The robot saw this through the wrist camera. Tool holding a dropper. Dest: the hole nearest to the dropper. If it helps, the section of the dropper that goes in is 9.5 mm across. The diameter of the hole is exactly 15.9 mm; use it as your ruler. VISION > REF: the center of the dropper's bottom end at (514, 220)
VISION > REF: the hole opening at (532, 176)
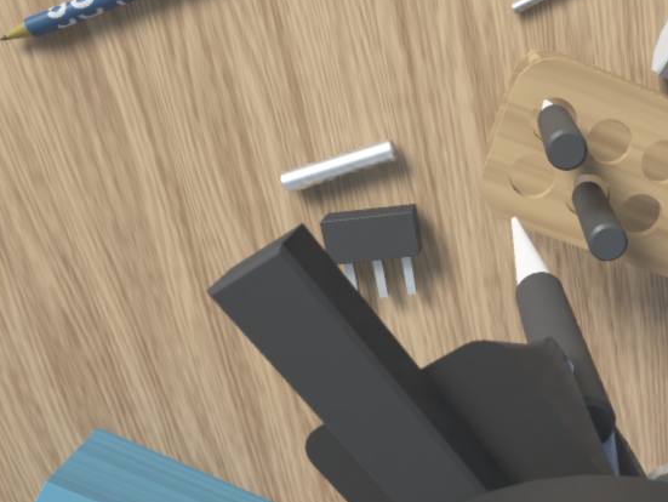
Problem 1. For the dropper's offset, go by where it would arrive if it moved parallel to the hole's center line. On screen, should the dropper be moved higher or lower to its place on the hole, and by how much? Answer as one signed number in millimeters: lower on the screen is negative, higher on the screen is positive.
+5 mm

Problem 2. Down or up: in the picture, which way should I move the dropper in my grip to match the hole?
up

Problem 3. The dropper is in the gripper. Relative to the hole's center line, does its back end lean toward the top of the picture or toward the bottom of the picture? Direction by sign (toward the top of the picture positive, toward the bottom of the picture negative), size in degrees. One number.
-4

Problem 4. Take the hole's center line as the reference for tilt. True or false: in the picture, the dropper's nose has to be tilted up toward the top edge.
False

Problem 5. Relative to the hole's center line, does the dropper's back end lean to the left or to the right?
Right

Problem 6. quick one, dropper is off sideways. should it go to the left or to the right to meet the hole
to the right

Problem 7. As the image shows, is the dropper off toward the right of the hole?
No
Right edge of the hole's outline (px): (555, 176)
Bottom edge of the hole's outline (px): (533, 198)
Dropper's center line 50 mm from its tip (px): (539, 295)
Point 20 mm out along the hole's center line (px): (535, 191)
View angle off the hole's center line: 14°
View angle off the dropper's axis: 22°

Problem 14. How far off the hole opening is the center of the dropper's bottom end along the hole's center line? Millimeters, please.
Hard to tell from nearly end-on: roughly 15 to 40 mm. A look from the side would help.
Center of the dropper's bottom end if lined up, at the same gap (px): (537, 204)
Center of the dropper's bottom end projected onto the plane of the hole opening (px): (513, 190)
